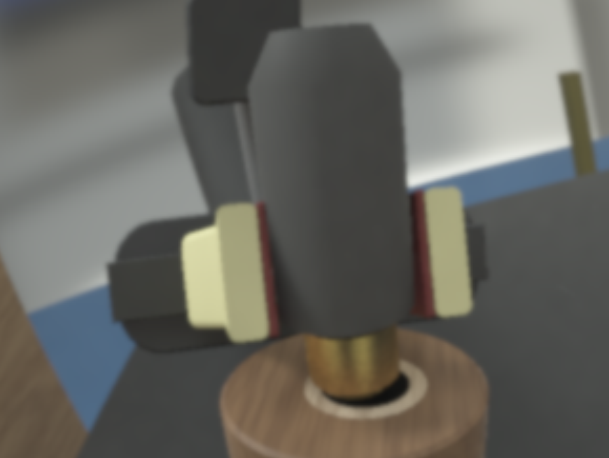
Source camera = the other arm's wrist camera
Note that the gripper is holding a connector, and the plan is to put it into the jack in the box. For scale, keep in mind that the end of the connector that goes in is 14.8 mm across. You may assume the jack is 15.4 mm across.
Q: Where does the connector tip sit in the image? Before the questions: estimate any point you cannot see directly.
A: [356, 381]
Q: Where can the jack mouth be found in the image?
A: [365, 384]
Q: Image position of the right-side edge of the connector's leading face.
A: [387, 378]
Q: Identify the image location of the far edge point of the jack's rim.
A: [364, 362]
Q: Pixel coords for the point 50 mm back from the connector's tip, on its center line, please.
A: [323, 64]
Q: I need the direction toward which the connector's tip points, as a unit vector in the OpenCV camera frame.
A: [0.05, 0.89, 0.45]
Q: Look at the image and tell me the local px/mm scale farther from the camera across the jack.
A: 3.0
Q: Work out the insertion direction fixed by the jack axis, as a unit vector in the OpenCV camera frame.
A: [0.00, 0.91, 0.41]
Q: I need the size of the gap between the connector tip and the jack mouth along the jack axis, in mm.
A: 1.8 mm
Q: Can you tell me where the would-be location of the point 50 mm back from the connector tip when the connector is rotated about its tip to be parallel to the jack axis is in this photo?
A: [344, 62]
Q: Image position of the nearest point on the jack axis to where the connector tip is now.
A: [365, 375]
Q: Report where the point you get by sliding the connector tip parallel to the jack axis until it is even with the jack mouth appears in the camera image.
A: [356, 390]
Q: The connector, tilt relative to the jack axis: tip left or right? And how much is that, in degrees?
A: right, 3.2 degrees
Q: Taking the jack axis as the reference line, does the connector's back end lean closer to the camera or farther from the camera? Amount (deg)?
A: closer, 2.3 degrees
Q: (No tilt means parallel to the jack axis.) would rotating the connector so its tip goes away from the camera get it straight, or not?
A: no
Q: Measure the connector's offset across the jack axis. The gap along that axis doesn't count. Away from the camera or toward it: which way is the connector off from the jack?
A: toward
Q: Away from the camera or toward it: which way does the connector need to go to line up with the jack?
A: away
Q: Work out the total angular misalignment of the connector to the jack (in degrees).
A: 4.0 degrees
